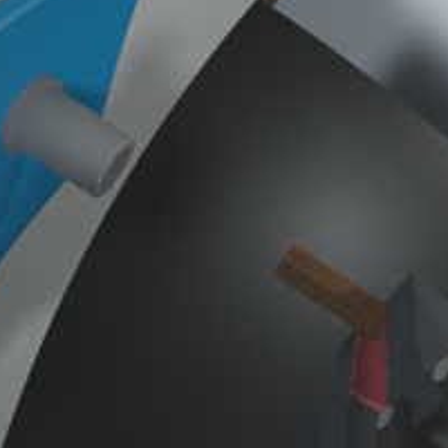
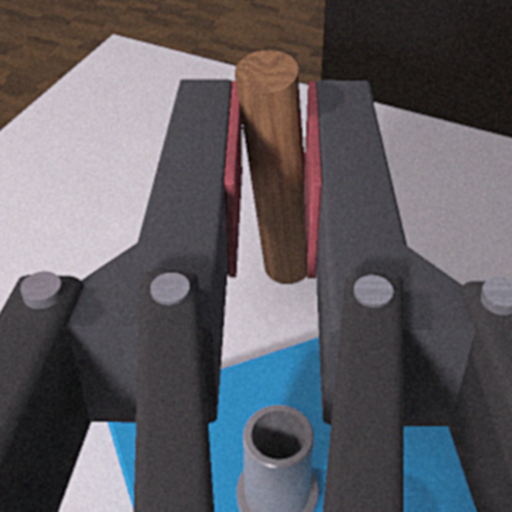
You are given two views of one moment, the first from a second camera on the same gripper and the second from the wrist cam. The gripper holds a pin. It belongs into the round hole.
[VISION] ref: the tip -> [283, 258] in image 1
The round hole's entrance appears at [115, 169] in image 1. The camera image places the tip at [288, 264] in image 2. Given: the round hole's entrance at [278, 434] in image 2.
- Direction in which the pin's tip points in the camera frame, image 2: [0.08, 0.66, 0.75]
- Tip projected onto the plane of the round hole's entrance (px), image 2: [283, 399]
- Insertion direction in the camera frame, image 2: [-0.01, 0.76, 0.65]
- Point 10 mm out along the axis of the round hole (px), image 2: [279, 409]
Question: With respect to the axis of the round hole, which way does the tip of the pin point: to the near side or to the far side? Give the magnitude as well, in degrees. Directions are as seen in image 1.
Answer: 10° to the far side
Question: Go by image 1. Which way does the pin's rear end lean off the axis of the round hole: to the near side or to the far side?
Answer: Near side
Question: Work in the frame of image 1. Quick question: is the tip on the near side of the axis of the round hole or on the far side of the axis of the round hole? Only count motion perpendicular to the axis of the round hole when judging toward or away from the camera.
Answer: Far side
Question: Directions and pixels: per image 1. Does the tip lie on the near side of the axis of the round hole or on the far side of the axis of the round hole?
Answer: Far side
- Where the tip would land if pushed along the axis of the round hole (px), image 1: [131, 159]
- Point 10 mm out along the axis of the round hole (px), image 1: [149, 190]
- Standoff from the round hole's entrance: 47.2 mm
